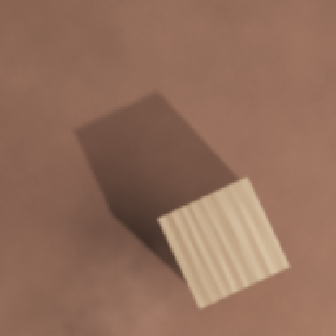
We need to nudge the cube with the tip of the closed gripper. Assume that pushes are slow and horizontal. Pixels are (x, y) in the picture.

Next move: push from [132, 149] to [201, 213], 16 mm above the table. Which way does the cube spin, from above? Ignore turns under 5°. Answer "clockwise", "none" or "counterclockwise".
none
